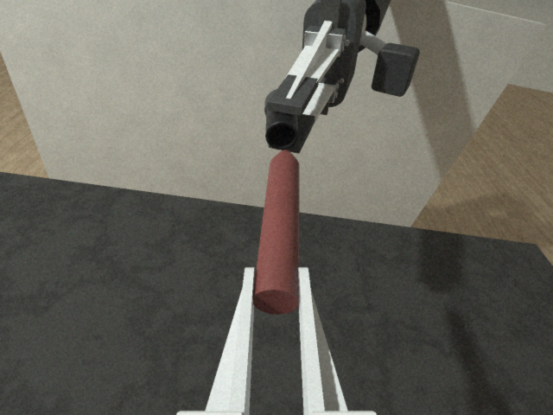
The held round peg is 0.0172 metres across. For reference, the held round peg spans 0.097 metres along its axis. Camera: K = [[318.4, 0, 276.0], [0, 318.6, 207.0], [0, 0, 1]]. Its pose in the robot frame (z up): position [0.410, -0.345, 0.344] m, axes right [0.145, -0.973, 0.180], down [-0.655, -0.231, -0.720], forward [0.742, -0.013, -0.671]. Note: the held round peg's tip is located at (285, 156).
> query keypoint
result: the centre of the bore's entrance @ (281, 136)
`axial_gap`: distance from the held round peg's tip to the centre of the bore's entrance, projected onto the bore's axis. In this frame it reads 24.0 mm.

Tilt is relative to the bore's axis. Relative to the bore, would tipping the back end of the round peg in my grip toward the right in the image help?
Yes

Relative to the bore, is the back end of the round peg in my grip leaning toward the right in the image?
No

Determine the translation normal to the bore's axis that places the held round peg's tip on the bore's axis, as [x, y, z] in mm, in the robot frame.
[-0.1, 1.2, -2.2]

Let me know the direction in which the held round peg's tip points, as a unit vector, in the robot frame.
[1.00, 0.09, 0.01]

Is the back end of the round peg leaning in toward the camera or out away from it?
toward

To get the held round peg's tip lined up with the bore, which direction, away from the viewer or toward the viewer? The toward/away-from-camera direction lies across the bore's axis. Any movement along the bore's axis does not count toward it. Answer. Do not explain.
Away

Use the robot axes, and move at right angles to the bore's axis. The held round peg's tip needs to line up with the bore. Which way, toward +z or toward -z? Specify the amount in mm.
-z, 2.2 mm
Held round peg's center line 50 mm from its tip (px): (281, 214)
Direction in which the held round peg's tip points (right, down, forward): [0.06, -0.68, 0.73]
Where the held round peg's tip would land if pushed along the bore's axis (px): (284, 134)
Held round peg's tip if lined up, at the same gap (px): (282, 159)
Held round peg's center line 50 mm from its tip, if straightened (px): (287, 218)
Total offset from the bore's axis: 2.5 mm
